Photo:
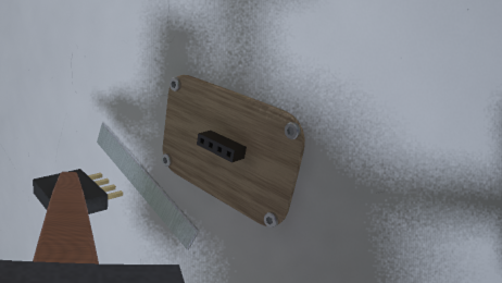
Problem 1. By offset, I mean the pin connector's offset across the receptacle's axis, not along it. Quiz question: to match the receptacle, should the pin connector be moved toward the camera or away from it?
Toward it
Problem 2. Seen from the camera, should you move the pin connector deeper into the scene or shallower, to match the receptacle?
Shallower
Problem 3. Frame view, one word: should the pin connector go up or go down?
up
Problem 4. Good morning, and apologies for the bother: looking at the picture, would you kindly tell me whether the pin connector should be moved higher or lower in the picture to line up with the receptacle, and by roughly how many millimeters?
Higher, by 2.6 mm
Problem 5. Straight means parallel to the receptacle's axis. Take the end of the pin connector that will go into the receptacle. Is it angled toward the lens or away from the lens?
Toward the lens
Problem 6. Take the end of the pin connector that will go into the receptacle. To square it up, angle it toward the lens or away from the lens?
Away from the lens
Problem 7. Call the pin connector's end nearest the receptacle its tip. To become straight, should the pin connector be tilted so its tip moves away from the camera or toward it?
It should be tilted so its tip moves away from the camera.
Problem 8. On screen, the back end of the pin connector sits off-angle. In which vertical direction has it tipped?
Up
